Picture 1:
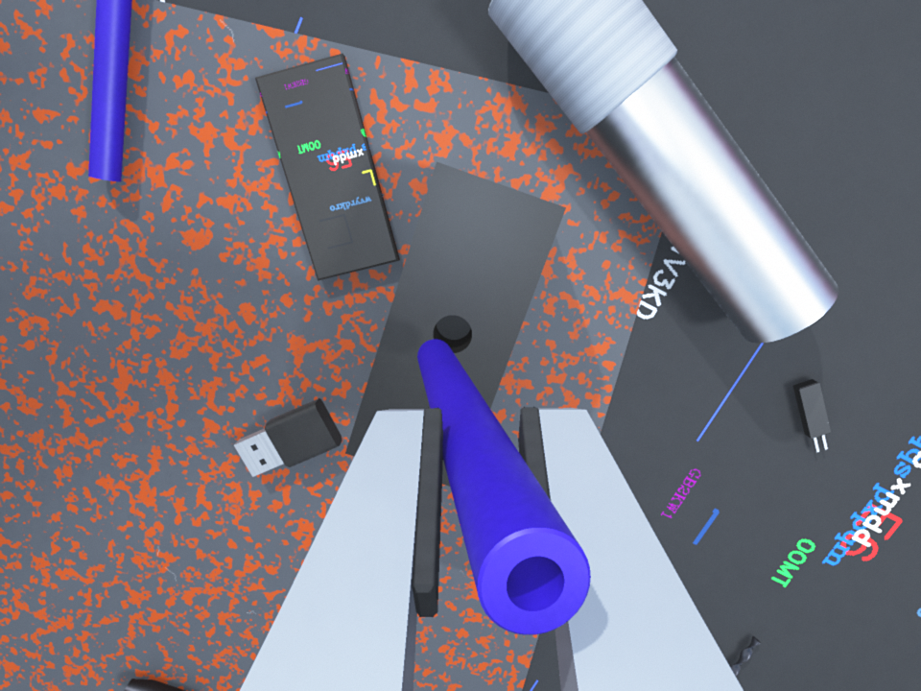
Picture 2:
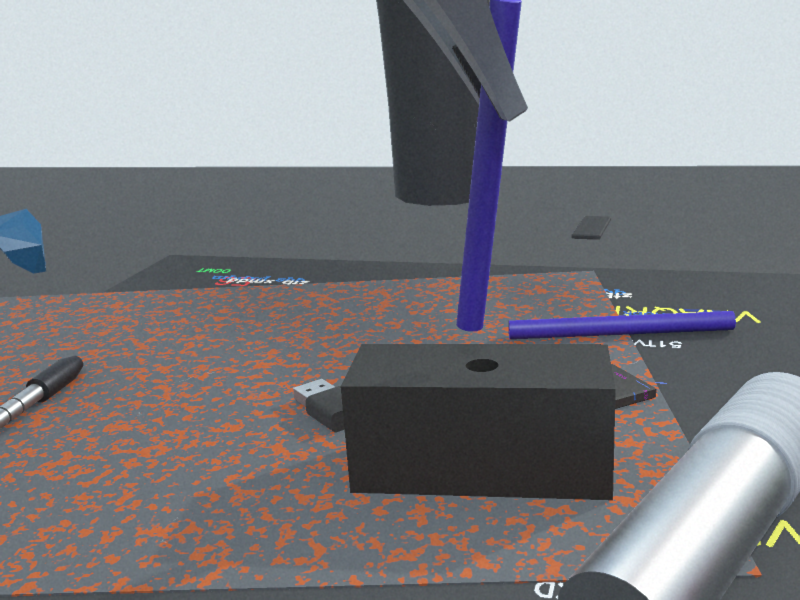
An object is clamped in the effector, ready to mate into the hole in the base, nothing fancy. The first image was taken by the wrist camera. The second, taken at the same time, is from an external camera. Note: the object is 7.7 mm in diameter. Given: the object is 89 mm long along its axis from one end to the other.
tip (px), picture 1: [434, 356]
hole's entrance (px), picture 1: [452, 334]
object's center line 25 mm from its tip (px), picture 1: [445, 380]
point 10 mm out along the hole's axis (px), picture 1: [451, 344]
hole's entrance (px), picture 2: [482, 365]
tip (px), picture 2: [469, 325]
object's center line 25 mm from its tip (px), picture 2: [478, 244]
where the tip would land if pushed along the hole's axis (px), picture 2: [470, 361]
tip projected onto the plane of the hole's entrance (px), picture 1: [437, 343]
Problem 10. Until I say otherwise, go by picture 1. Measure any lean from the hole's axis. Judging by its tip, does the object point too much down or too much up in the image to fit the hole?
down
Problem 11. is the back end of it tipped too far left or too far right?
right
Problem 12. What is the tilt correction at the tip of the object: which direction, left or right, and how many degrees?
Right, 7.6°
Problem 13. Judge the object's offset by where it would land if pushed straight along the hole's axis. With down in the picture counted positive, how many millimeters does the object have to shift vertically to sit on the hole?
-2.3 mm
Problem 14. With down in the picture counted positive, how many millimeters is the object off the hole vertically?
2.3 mm
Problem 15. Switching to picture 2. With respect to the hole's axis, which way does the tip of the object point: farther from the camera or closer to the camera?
farther
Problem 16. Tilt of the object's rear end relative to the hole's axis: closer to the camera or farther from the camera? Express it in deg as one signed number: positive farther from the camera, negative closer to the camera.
-6.0
